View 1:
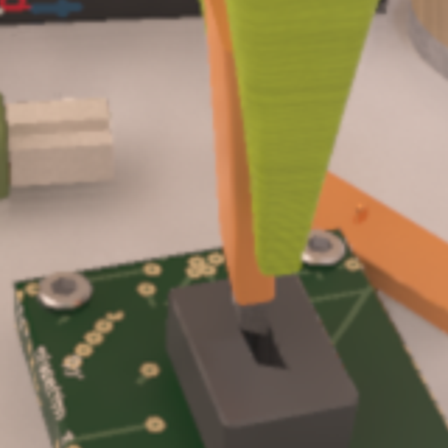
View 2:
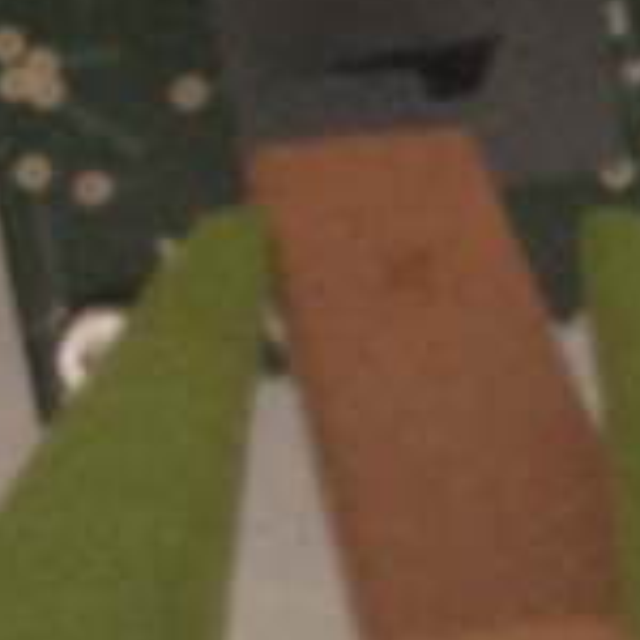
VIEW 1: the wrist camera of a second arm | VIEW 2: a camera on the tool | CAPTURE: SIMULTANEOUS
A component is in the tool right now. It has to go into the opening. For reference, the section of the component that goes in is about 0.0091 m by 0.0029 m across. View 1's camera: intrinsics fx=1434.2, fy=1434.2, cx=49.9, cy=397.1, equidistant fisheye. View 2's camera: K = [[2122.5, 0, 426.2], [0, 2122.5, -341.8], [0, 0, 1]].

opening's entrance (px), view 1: (261, 341)
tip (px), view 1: (247, 308)
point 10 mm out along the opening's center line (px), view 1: (268, 275)
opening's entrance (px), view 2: (421, 77)
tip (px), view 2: (337, 97)
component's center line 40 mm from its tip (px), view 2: (504, 602)
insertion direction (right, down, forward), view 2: [-0.10, -0.20, 0.97]
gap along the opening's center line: 0.6 mm
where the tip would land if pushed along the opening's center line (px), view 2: (336, 92)
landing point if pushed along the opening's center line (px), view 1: (247, 311)
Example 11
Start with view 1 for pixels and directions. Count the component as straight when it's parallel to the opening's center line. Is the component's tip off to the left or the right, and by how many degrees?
The right, 5°
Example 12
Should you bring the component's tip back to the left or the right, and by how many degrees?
The left, 5°
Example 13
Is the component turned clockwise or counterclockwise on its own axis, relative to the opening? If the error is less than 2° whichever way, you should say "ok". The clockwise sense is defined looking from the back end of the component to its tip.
clockwise
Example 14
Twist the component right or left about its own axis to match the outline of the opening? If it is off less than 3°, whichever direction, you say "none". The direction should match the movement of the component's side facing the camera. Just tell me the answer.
right
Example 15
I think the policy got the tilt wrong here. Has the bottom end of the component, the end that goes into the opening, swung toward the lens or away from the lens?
away
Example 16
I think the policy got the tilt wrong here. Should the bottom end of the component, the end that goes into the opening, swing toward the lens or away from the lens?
toward
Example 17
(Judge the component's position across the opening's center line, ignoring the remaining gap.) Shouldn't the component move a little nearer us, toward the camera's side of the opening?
Yes
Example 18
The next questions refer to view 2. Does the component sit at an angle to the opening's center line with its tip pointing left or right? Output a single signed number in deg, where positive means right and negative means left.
-5
